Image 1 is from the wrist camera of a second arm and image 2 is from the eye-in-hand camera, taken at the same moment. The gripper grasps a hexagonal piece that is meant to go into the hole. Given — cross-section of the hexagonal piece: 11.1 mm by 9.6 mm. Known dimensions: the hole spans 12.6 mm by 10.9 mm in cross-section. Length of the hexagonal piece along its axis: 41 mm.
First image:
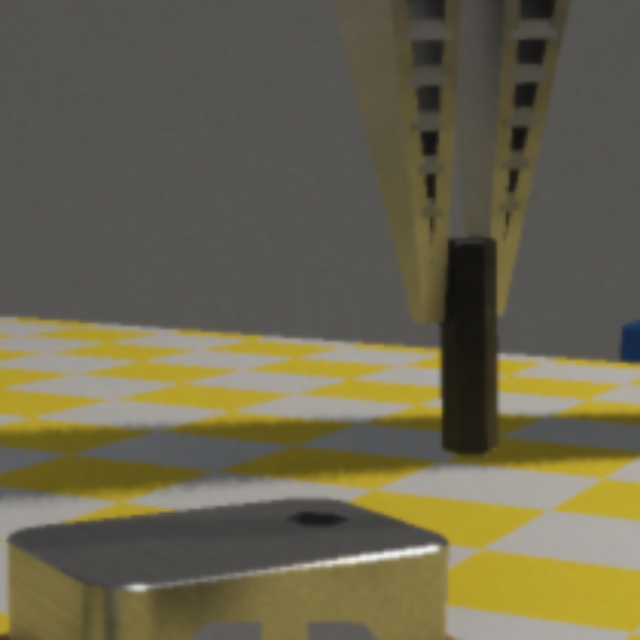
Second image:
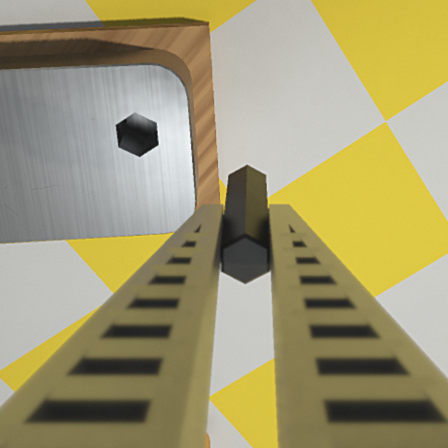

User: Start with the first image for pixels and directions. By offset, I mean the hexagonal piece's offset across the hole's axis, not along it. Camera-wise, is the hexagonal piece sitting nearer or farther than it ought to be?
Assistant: farther

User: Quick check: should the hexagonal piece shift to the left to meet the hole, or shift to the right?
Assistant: It should shift to the left.

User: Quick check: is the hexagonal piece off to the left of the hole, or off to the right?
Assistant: It's off to the right.

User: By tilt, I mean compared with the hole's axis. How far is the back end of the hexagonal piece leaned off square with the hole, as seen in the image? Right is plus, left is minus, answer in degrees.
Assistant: -3°
